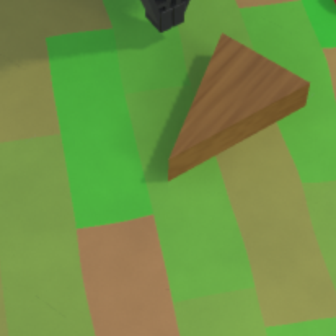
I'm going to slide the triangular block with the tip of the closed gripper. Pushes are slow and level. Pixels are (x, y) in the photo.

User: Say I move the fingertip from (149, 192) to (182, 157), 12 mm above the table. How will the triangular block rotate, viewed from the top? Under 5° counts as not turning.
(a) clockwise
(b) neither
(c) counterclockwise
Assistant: b
